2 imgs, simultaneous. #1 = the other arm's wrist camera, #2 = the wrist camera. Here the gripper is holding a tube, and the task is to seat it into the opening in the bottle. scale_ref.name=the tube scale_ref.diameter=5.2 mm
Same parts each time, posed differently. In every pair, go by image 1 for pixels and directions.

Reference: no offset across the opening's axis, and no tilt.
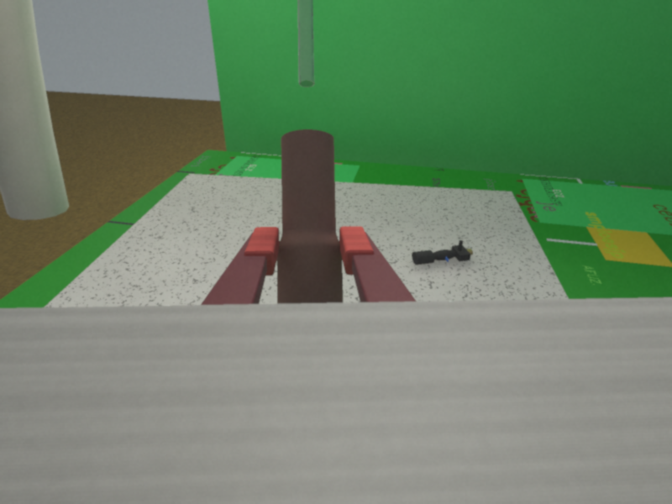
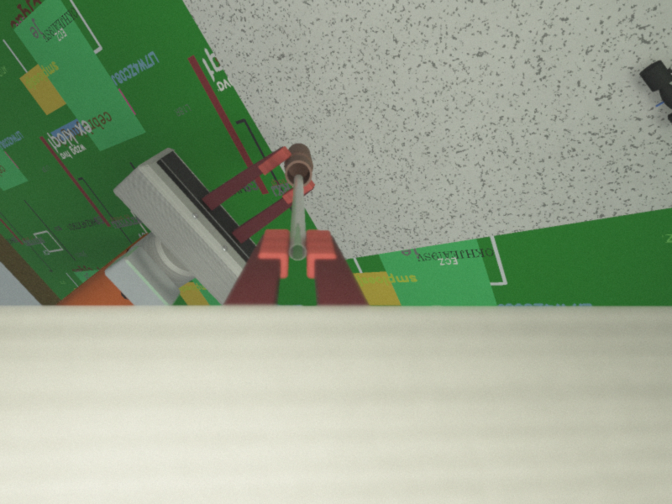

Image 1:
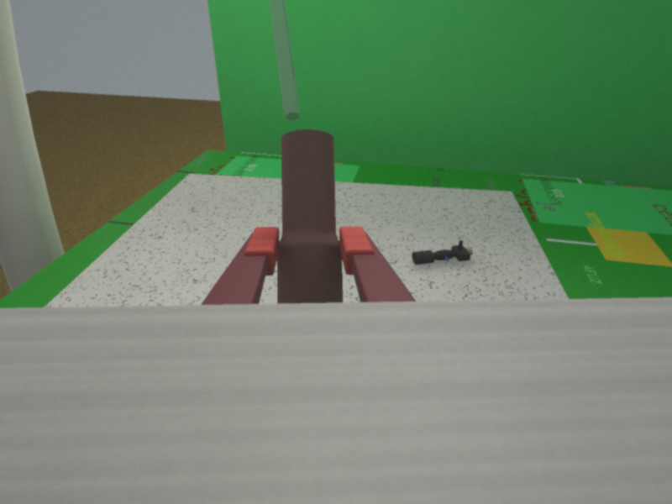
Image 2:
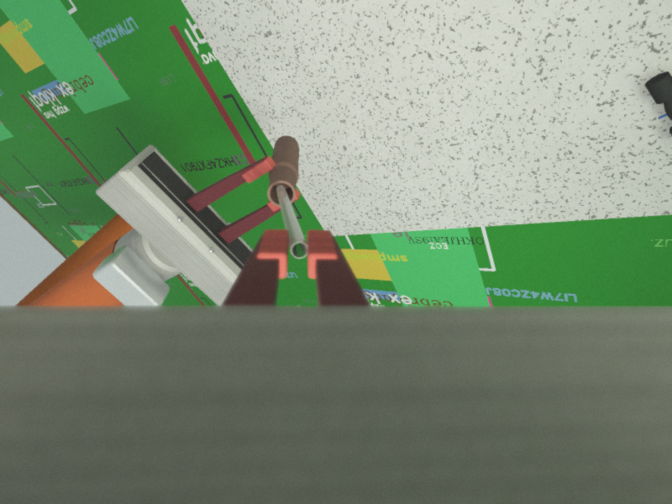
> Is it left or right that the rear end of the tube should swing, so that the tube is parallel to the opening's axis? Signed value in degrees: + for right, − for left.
6
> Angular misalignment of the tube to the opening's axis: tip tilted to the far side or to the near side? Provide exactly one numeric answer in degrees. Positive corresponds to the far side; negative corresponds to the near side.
-11
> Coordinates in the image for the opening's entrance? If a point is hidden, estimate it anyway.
x=307, y=139
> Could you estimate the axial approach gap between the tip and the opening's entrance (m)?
0.009 m

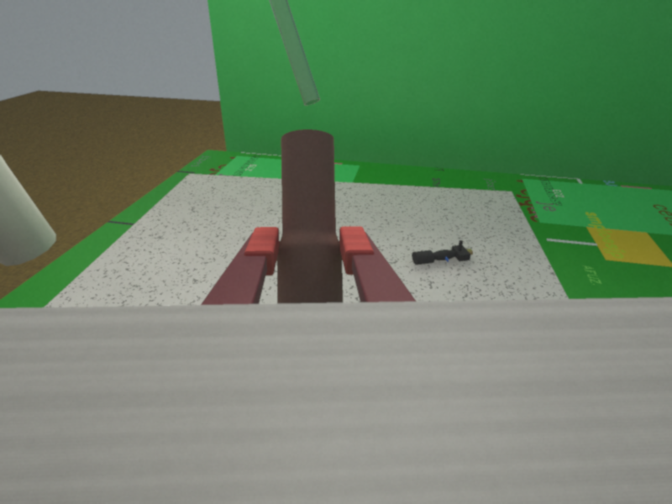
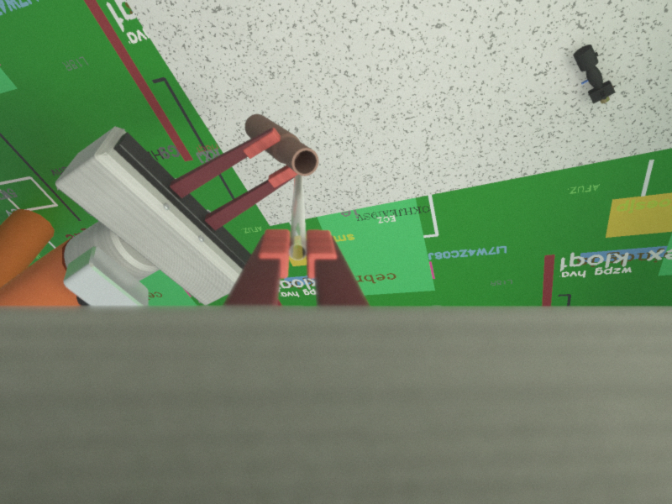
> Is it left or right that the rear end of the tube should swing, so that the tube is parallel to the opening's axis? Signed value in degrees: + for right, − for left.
18
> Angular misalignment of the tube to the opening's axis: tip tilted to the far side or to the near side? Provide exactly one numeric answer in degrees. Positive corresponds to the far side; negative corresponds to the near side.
11
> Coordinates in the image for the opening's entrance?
x=307, y=139
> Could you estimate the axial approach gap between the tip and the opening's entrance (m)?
0.008 m

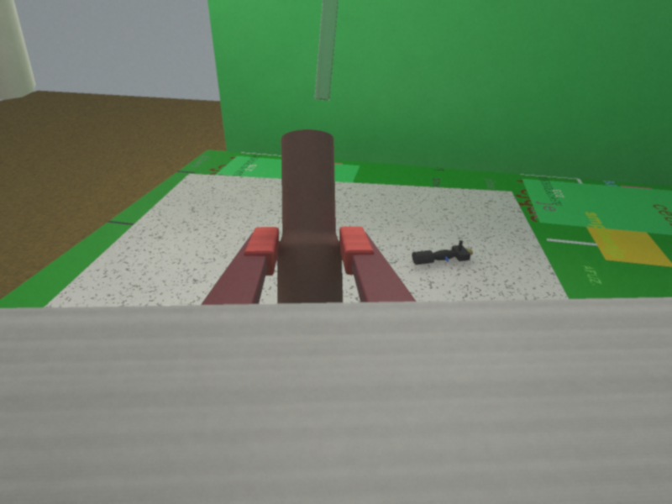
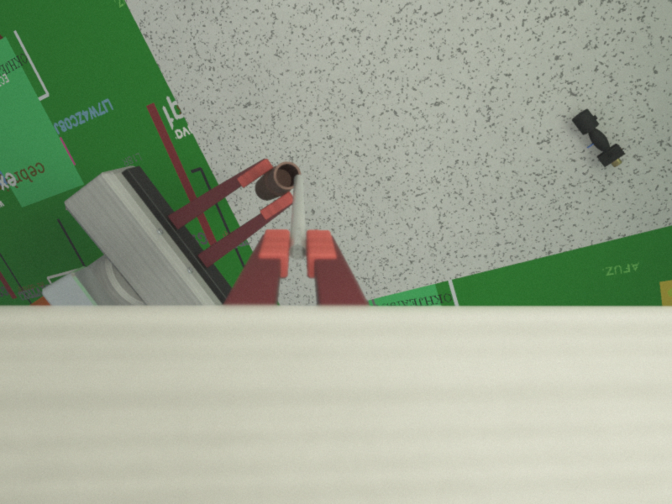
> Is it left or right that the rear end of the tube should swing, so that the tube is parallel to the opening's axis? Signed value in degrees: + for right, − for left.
-6
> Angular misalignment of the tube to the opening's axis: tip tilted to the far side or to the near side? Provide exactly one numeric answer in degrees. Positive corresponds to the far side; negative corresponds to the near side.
17
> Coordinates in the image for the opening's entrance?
x=307, y=139
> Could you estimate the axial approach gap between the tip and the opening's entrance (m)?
0.015 m
